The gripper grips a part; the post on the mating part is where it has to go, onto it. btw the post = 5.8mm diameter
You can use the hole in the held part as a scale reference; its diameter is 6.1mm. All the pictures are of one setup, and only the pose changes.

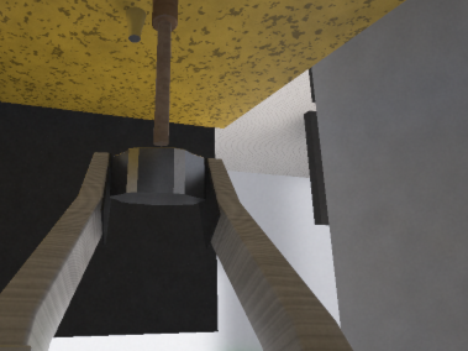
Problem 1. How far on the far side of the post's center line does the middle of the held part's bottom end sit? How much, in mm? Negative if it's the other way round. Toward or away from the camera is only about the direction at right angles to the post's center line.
0.9

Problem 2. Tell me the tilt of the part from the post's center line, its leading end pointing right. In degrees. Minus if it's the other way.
0

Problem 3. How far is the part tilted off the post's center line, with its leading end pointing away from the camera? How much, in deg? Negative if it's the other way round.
2

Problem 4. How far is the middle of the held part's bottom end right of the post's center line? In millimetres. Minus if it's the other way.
-0.8
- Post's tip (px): (161, 143)
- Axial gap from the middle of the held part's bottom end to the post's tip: 6.4 mm

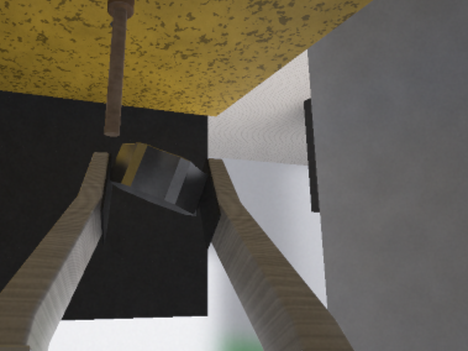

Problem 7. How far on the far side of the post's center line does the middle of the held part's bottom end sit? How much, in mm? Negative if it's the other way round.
0.7

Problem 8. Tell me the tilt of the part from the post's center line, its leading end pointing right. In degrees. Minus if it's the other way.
20

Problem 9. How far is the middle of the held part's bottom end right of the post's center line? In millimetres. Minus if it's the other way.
20.6
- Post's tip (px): (111, 134)
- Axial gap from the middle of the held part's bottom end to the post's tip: 9.5 mm
